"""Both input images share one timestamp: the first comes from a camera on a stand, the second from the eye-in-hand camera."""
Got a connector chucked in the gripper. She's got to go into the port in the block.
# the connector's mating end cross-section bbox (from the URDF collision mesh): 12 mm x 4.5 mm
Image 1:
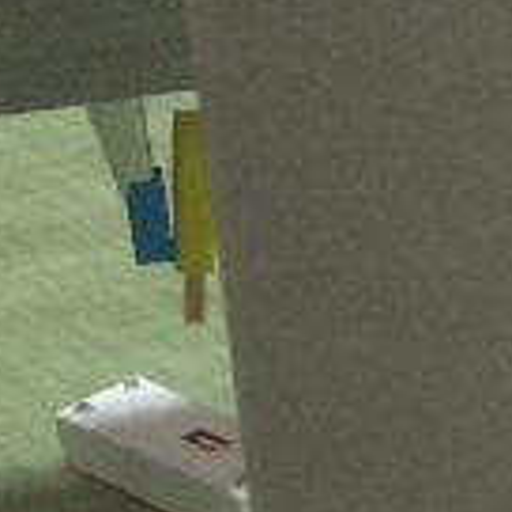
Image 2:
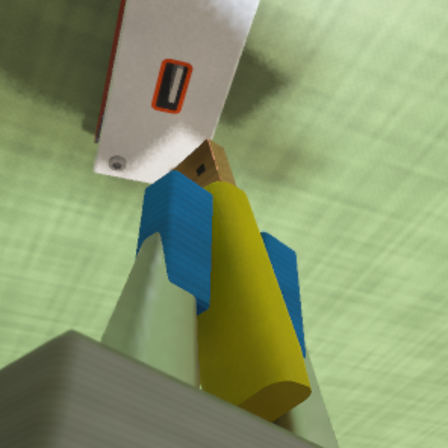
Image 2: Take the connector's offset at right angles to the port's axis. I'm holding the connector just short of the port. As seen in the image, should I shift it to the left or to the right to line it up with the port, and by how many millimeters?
To the left, 6 mm
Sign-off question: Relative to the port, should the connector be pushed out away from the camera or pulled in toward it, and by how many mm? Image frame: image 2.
Out away from the camera, 3 mm
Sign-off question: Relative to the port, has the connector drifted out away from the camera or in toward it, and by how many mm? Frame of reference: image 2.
In toward the camera, 3 mm
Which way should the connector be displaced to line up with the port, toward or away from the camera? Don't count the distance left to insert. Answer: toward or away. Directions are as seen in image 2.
away
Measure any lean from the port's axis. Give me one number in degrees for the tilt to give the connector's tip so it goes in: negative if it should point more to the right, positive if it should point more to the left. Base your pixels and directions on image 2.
-13°
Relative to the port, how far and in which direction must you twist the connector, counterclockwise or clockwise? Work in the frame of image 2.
Twist it 30° counterclockwise.
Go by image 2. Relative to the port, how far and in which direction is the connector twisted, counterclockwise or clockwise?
It's twisted 30° clockwise.
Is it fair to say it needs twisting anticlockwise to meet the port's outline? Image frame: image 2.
Yes
